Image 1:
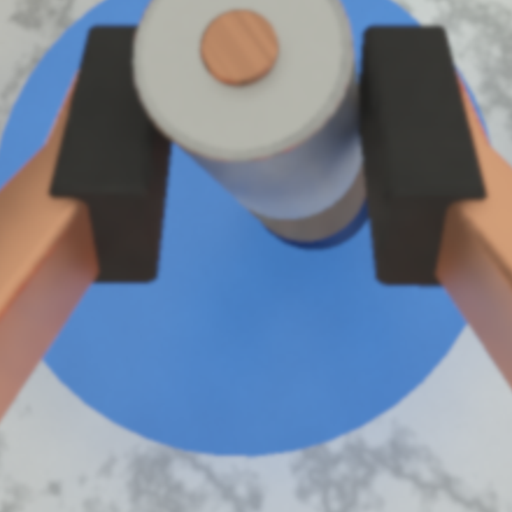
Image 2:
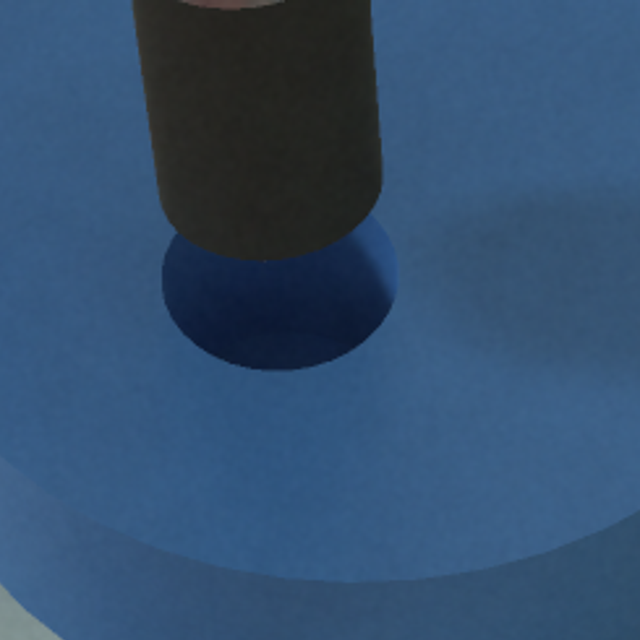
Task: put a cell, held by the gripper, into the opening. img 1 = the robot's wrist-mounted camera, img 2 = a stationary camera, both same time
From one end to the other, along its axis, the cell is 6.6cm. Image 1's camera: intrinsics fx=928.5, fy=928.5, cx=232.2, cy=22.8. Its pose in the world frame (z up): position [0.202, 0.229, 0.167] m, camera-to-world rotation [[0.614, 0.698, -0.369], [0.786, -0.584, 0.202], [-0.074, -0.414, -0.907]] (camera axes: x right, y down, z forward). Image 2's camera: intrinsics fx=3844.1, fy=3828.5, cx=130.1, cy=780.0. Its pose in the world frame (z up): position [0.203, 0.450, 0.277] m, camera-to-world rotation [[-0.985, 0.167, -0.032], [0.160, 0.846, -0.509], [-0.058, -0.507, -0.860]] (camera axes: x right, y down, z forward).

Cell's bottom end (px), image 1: [305, 177]
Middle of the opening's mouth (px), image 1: [312, 186]
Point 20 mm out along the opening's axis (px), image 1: [313, 150]
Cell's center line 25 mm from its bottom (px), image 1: [288, 144]
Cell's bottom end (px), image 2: [270, 184]
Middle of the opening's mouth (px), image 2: [279, 275]
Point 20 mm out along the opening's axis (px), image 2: [273, 118]
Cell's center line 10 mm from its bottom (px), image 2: [261, 92]
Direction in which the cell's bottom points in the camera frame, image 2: [0.11, 0.60, 0.79]
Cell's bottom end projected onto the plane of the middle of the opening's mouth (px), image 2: [274, 260]
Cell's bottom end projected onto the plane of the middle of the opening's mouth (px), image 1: [305, 194]
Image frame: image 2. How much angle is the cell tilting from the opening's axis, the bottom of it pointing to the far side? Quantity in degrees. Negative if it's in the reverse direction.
-7
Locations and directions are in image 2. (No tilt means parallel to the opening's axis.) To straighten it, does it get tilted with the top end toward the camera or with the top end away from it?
Top toward
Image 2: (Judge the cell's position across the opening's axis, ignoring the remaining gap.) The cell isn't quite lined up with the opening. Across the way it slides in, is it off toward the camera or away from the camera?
away
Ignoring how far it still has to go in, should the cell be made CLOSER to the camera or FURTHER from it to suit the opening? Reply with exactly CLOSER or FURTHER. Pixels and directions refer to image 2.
CLOSER
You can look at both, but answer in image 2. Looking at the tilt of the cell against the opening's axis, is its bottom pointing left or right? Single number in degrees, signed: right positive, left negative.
3
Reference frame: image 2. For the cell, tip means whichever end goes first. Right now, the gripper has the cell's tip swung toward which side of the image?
Right
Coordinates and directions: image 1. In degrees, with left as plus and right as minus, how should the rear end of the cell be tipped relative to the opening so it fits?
-5°
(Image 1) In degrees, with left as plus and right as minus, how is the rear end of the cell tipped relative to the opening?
+5°
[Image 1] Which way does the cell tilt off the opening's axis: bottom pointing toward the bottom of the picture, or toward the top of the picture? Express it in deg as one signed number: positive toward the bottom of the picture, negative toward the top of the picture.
-6
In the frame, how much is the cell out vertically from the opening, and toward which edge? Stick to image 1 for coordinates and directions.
1.2 mm, toward the bottom edge
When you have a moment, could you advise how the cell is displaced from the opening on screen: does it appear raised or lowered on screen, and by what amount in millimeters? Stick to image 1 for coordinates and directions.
Lowered, 1.2 mm
